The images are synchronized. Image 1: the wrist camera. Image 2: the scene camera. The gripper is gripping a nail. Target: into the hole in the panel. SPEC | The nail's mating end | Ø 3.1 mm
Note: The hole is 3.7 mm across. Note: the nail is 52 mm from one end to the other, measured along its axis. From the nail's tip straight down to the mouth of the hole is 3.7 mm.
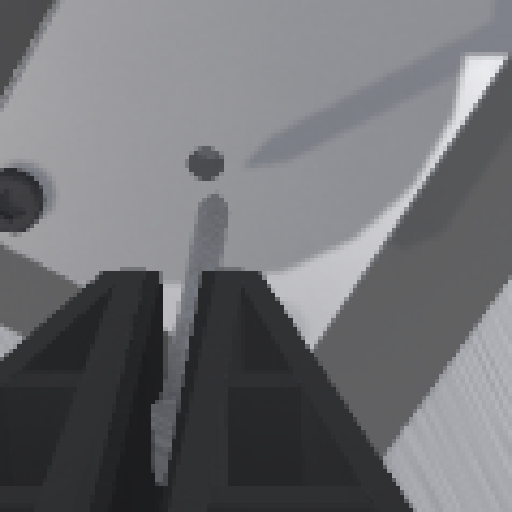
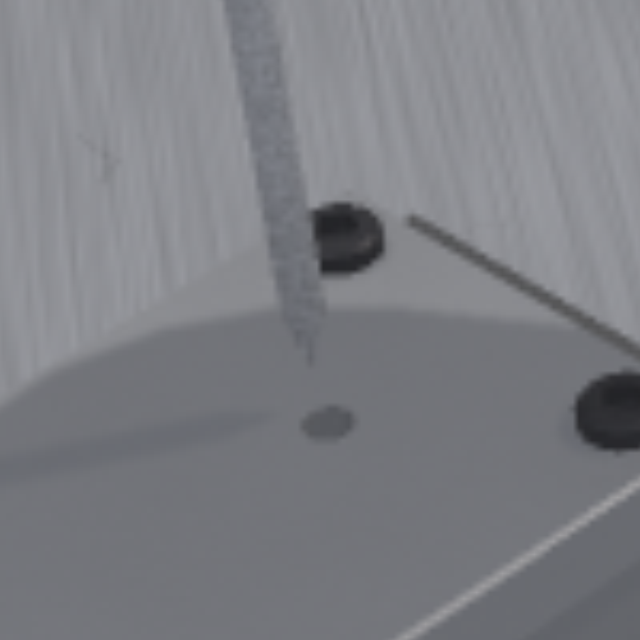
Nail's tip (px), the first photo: (216,194)
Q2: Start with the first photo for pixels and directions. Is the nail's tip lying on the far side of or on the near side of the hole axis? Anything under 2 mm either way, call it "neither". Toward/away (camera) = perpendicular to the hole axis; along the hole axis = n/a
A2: neither
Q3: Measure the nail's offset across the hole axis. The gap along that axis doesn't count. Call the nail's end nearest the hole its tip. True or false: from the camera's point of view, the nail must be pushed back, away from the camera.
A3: False
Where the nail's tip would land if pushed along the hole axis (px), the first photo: (218,180)
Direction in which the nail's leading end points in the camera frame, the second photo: [0.08, 0.75, 0.66]
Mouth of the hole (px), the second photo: (328,423)
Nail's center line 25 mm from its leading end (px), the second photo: (258,61)
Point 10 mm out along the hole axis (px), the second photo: (308,308)
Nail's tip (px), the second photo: (312,363)
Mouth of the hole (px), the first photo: (206,163)
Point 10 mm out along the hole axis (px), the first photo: (199,201)
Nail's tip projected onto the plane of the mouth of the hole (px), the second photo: (320,406)
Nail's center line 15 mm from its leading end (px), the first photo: (206,252)
